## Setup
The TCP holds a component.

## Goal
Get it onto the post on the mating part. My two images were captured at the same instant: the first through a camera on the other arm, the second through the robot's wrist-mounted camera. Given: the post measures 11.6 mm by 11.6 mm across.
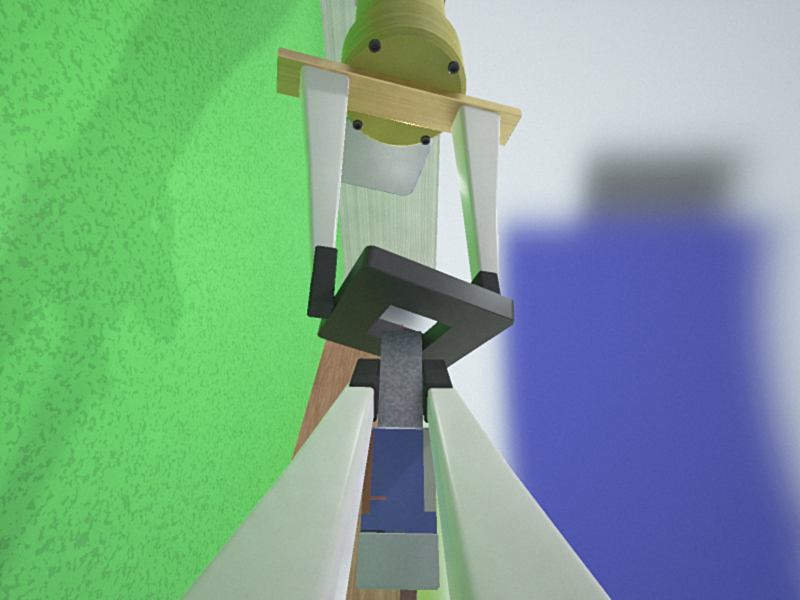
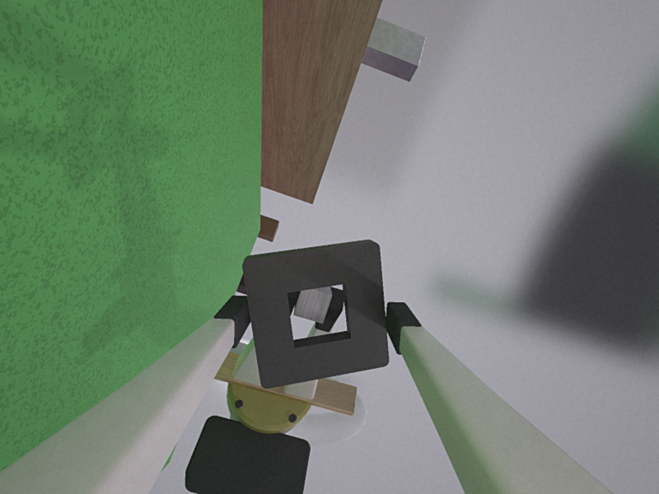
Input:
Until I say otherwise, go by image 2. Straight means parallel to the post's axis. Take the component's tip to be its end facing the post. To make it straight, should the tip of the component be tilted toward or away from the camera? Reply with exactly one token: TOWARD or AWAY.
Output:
AWAY
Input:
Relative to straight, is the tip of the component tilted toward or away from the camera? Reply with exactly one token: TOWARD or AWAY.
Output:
TOWARD
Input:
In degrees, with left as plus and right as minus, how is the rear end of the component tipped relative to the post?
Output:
-6°
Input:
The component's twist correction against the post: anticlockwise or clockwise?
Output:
The twist correction is clockwise.
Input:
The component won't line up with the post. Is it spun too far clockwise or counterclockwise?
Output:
It's spun 24° too far counterclockwise.
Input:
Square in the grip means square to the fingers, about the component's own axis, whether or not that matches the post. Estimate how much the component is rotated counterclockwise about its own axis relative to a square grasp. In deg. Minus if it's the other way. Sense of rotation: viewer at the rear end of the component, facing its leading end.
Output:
9
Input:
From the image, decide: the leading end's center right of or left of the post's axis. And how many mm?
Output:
right, 2 mm
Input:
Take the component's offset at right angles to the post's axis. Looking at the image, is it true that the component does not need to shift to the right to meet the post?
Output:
Yes
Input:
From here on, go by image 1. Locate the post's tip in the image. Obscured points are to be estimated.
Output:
[401, 340]
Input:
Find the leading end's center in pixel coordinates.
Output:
[407, 330]
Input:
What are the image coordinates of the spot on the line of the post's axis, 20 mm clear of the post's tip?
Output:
[402, 285]
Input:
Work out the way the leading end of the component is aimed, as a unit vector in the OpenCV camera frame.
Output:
[-0.13, 0.83, -0.54]
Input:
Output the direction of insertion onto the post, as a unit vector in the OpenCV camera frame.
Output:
[-0.02, 0.84, -0.55]
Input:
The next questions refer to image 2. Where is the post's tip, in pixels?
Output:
[312, 305]
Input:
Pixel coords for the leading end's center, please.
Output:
[317, 309]
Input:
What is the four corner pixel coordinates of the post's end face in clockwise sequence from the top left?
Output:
[302, 286], [332, 295], [322, 323], [293, 315]
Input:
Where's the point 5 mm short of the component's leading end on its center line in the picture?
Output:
[319, 314]
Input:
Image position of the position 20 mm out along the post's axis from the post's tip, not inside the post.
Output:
[313, 323]
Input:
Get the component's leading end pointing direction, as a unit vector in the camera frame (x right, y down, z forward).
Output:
[-0.16, -0.16, 0.97]
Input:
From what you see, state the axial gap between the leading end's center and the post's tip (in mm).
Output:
3 mm
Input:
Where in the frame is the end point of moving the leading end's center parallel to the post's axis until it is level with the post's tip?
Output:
[317, 306]
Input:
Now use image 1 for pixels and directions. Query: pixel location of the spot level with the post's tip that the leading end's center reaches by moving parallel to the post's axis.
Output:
[407, 340]
